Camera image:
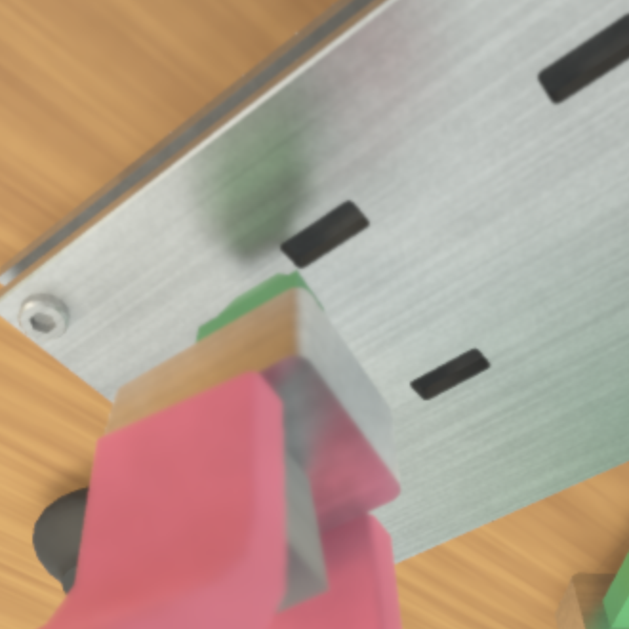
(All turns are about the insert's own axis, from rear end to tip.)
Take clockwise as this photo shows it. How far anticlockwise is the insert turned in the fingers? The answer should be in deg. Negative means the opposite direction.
3
